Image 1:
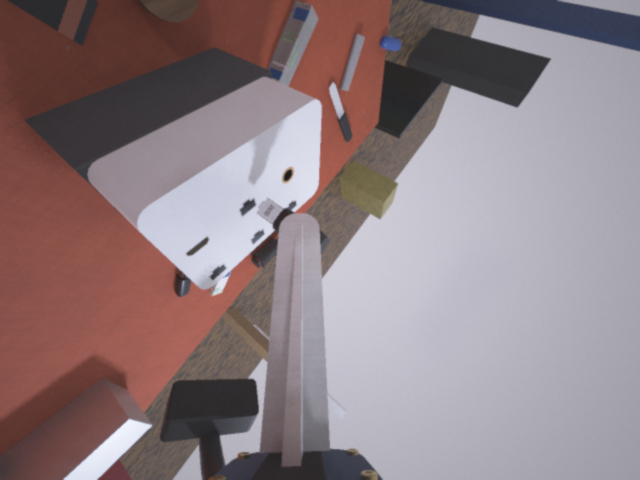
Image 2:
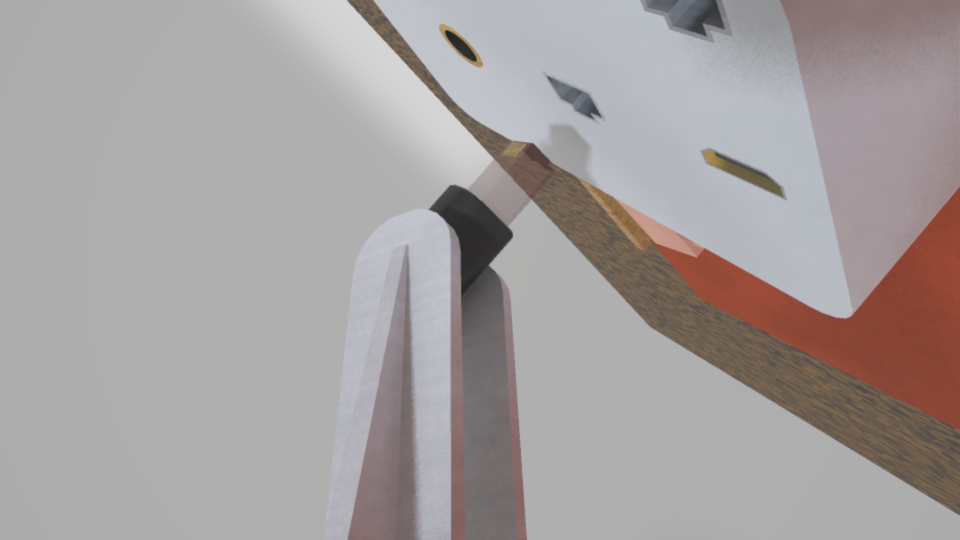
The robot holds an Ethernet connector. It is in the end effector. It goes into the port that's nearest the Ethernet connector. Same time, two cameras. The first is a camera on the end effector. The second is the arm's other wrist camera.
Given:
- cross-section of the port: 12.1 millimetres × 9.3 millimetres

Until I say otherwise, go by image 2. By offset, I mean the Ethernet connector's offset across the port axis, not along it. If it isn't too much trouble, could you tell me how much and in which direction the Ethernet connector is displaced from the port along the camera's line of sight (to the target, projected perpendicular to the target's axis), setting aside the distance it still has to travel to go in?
7 mm away from the camera
